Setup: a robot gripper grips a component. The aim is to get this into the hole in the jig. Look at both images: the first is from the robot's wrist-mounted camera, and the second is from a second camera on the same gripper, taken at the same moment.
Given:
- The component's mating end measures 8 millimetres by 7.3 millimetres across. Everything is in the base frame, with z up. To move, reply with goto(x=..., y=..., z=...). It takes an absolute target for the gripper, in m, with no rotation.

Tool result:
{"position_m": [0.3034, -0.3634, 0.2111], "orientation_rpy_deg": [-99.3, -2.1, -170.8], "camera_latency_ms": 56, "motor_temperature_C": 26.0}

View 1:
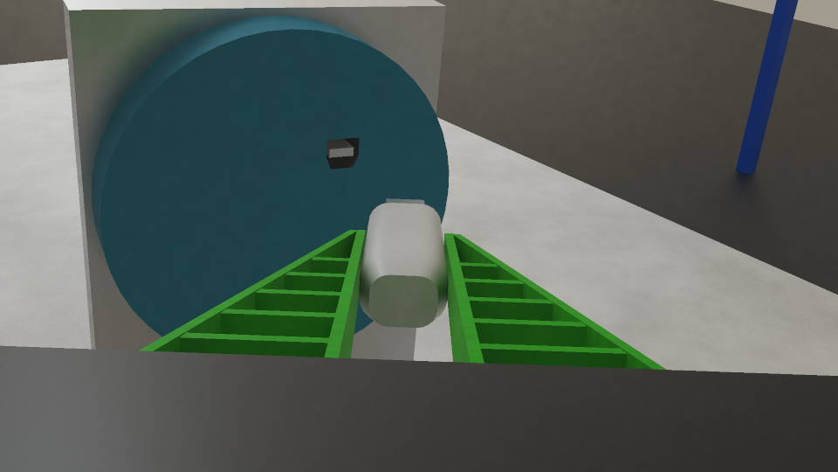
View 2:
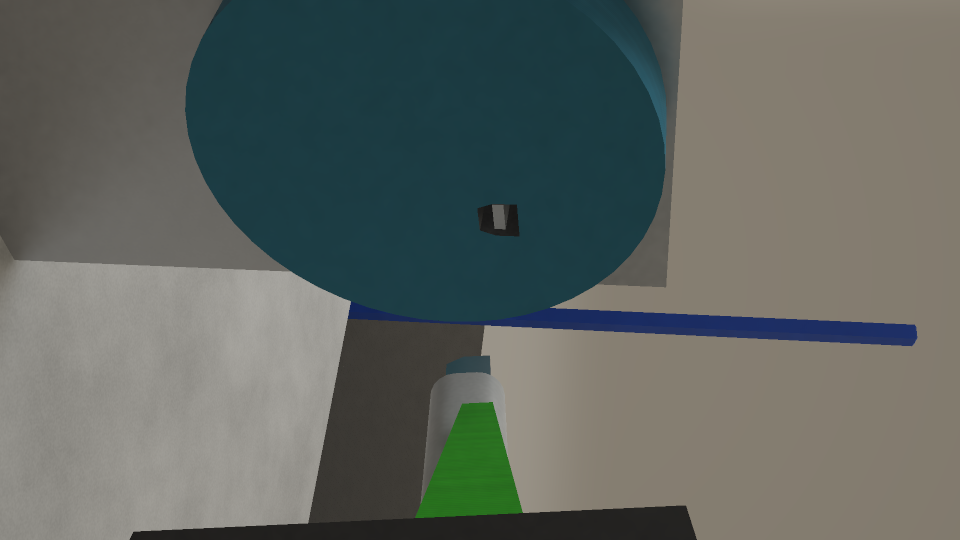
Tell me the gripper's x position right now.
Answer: 0.3034 m

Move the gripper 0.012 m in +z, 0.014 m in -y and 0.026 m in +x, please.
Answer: goto(x=0.3294, y=-0.3774, z=0.2231)
